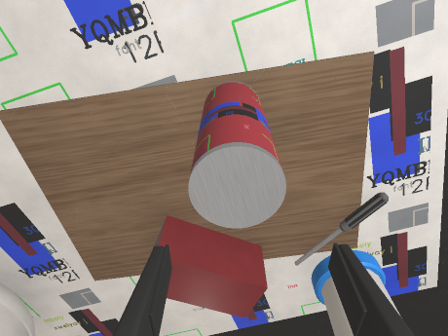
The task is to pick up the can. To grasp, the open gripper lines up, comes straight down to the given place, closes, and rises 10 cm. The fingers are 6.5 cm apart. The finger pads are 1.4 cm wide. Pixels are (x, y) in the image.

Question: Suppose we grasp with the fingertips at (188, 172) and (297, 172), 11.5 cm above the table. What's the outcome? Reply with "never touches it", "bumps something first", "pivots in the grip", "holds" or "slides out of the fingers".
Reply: holds
